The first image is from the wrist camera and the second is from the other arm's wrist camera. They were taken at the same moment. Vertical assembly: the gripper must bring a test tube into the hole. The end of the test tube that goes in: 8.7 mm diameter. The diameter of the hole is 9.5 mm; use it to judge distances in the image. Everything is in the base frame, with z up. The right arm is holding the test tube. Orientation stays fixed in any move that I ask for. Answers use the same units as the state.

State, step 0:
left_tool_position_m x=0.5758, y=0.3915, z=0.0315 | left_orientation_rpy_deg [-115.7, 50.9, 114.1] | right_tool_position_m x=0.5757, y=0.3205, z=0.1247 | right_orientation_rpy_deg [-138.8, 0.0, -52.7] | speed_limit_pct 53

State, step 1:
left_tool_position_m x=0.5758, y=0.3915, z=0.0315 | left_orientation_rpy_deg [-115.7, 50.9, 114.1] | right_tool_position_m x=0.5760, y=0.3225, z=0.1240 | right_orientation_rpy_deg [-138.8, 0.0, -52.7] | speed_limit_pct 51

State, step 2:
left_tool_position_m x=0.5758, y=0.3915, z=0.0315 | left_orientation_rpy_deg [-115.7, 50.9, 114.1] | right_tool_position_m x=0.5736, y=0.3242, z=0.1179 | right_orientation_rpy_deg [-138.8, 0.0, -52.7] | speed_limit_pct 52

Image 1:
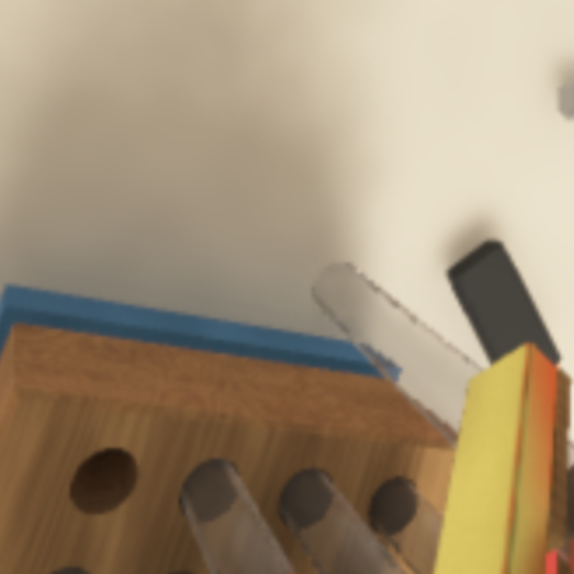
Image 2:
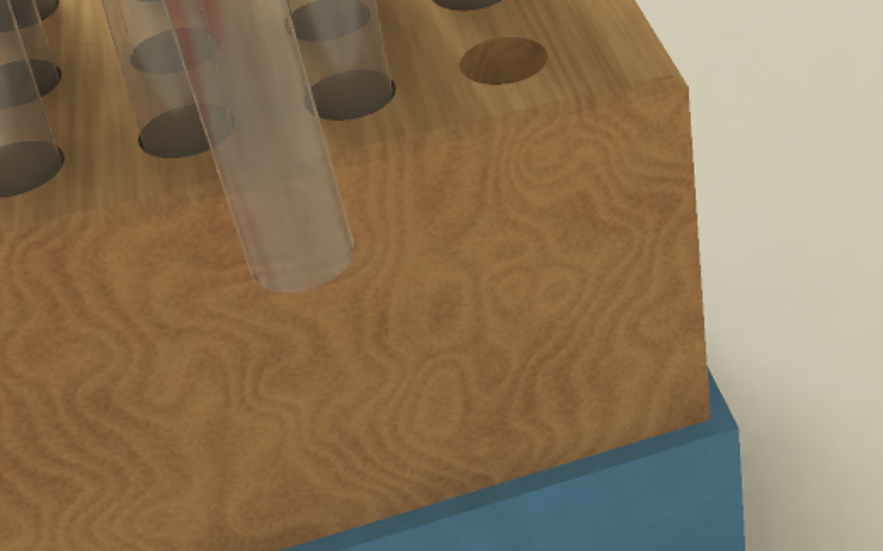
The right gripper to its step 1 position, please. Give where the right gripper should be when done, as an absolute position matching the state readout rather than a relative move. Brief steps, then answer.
Now at x=0.5736, y=0.3242, z=0.1179
Move by x=0.0024, y=-0.0017, z=0.0061
x: 0.5736 + 0.0024 = 0.5760
y: 0.3242 - 0.0017 = 0.3225
z: 0.1179 + 0.0061 = 0.1240
=> x=0.5760, y=0.3225, z=0.1240
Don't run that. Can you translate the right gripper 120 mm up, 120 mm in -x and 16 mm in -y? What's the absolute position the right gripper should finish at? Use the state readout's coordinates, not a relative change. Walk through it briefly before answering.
Now at x=0.5736, y=0.3242, z=0.1179
Move by x=-0.1200, y=-0.0160, z=0.1200
x: 0.5736 - 0.1200 = 0.4536
y: 0.3242 - 0.0160 = 0.3082
z: 0.1179 + 0.1200 = 0.2379
=> x=0.4536, y=0.3082, z=0.2379
